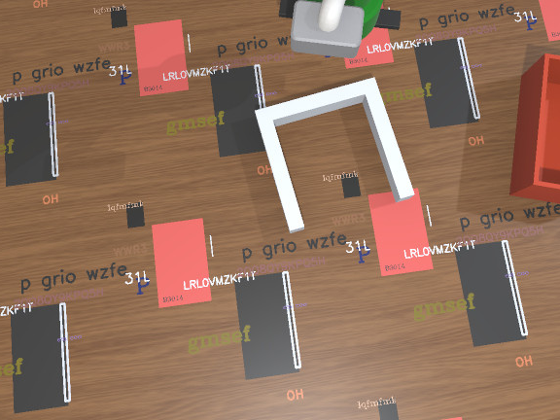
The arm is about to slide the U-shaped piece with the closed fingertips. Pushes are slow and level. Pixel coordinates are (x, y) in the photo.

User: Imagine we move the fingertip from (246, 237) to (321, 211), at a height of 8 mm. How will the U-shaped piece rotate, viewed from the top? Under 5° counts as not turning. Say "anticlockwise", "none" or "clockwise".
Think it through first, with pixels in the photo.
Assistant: In the photo, it goes mostly right.
The center of mass is at (328, 140).
The push's line passes below the center of mass.
Pushing right, below the center of mass, turns it counterclockwise.
Answer: anticlockwise
